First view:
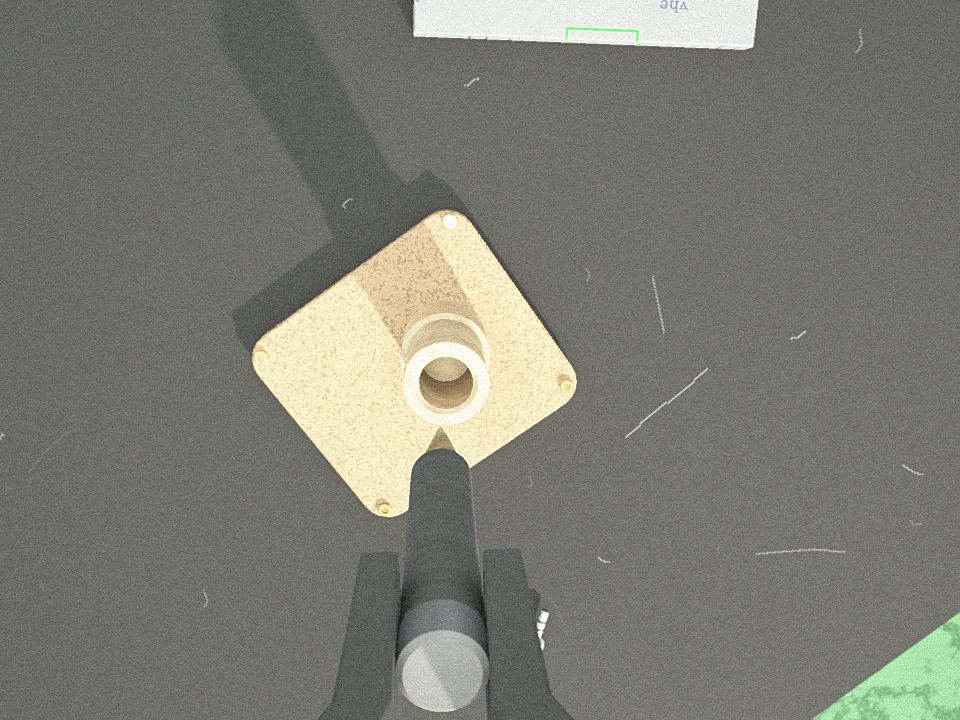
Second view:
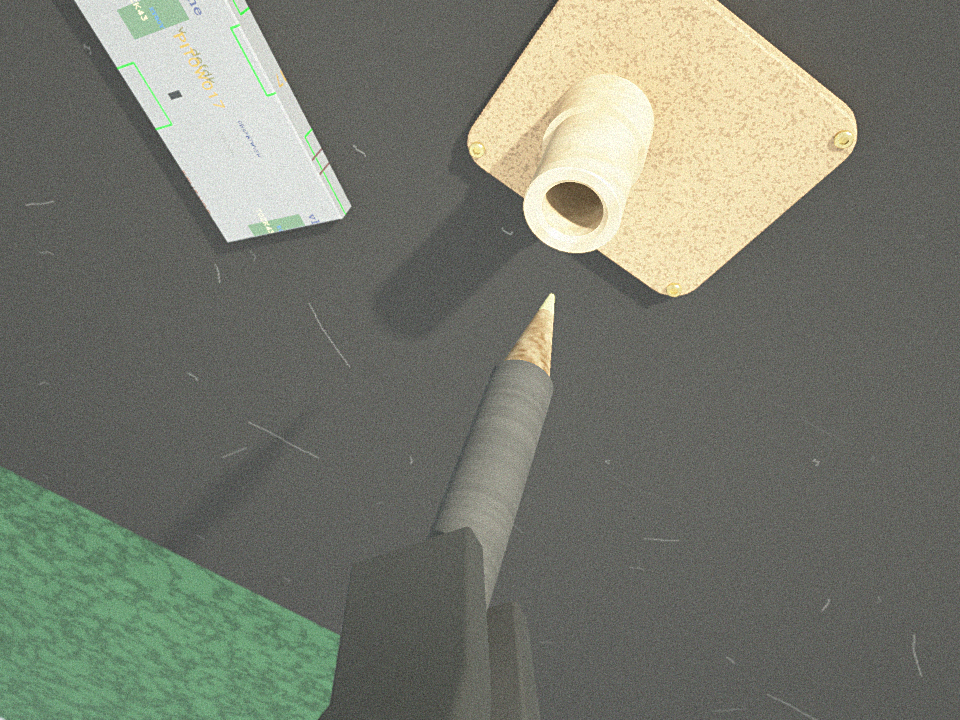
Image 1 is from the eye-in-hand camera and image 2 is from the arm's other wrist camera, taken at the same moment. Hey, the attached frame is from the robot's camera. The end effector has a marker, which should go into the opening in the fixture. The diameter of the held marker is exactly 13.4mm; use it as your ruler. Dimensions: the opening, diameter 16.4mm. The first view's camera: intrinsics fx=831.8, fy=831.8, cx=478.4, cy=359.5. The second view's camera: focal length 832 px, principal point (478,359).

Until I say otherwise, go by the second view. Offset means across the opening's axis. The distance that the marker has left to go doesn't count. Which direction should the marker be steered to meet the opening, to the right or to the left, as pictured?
It should be steered to the left.

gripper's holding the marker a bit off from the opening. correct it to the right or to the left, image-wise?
to the left
